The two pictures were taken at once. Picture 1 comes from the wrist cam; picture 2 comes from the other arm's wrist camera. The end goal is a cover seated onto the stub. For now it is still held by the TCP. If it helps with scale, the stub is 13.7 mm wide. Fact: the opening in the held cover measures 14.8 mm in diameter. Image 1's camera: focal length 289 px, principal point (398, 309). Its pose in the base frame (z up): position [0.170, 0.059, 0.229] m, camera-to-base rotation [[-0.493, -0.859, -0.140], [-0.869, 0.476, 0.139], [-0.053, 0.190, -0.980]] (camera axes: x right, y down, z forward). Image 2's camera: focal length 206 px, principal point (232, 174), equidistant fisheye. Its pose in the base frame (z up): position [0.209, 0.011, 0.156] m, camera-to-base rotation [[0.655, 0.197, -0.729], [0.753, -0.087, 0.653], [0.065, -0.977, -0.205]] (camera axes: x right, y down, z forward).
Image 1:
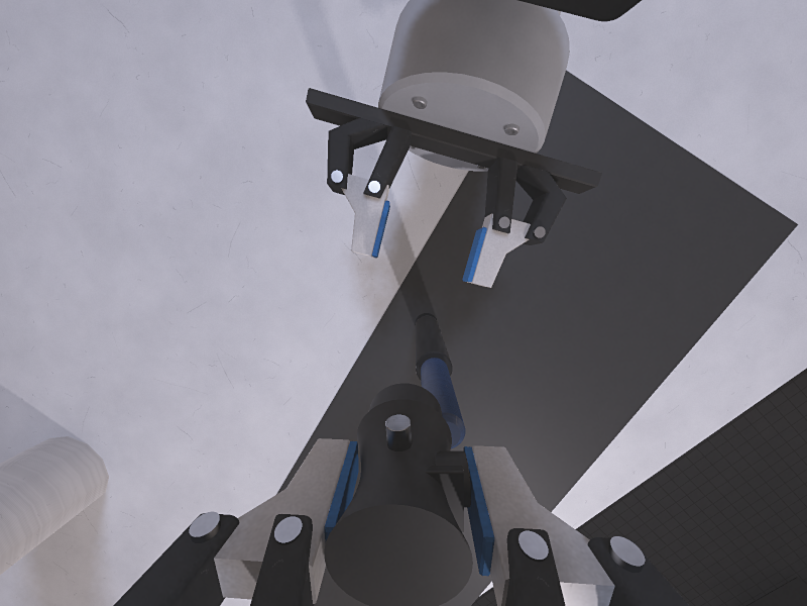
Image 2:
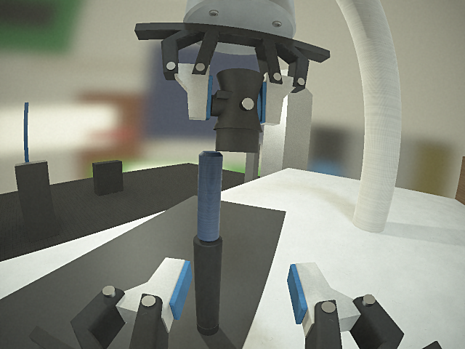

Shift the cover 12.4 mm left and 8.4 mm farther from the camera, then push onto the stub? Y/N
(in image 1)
No. That move goes the wrong way. Swing the cover's rear end 5 degrees closer to the camera, pivoting on its leading end. Move the cover 12.4 mm right and 8.4 mm farther from the camera. Then guide it straight on.

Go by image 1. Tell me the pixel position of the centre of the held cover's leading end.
(405, 415)

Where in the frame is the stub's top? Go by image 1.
(445, 435)

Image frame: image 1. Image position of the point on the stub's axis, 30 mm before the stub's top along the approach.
(459, 517)

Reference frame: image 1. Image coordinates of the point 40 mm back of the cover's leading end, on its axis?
(398, 550)

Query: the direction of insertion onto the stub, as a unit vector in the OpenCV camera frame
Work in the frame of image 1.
[0.05, -0.19, 0.98]

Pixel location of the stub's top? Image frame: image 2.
(211, 151)

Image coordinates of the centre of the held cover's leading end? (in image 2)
(236, 151)

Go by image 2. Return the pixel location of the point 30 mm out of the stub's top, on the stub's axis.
(214, 98)

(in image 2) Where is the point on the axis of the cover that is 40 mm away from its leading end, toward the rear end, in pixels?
(240, 80)

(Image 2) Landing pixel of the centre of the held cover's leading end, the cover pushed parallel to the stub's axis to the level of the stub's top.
(236, 154)

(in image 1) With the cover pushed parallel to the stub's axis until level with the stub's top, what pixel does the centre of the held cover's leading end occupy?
(405, 413)

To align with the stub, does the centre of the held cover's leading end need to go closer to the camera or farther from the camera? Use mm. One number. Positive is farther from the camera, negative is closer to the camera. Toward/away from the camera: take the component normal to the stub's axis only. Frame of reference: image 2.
5.2
